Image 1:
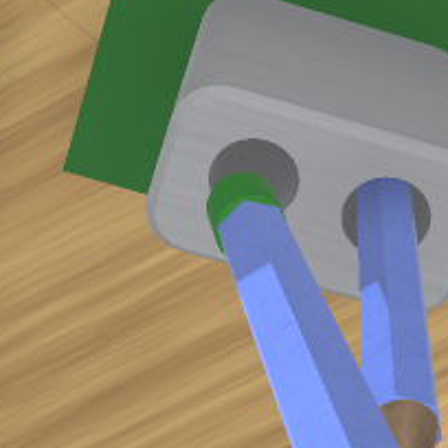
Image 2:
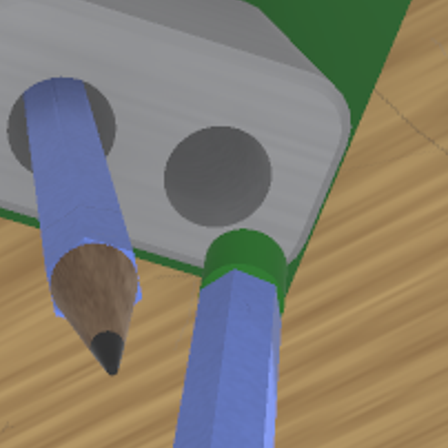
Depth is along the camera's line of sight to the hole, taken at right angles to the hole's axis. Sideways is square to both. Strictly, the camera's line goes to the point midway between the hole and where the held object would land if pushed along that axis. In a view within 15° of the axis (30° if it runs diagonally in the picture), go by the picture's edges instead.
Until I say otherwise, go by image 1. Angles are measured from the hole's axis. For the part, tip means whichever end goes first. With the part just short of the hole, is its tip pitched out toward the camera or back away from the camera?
Back away from the camera

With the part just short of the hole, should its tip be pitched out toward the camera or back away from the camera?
Out toward the camera

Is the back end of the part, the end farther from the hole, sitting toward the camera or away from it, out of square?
Toward the camera

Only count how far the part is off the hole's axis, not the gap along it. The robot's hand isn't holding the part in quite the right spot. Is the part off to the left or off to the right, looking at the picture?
It's off to the left.

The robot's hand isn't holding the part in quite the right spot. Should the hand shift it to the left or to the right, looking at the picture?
It should shift it to the right.

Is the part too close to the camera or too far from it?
Too close

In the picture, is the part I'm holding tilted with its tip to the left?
Yes
